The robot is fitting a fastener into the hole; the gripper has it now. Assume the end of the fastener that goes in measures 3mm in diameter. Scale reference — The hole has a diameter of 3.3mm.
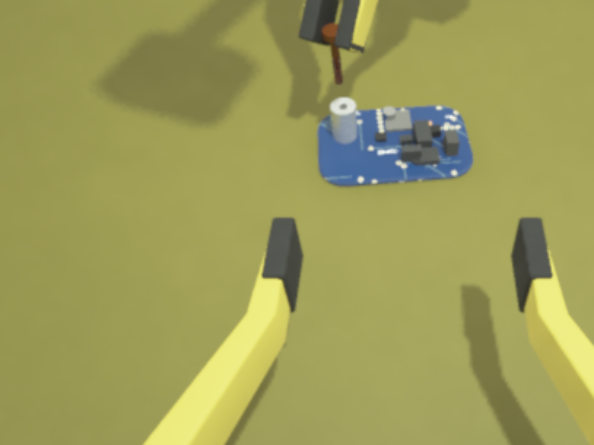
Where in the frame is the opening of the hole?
(343, 106)
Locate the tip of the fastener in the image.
(339, 82)
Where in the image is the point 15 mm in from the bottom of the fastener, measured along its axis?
(334, 48)
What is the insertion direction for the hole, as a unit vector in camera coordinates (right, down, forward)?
[-0.03, 0.68, 0.73]
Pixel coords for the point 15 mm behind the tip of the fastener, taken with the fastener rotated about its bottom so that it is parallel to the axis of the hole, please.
(336, 48)
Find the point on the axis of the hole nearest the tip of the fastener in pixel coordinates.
(341, 85)
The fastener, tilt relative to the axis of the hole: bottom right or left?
right
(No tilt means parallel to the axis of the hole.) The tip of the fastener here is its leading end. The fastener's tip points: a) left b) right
b
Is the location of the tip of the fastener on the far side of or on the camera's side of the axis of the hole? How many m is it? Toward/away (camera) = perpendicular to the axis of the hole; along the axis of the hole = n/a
0.0020 m to the far side
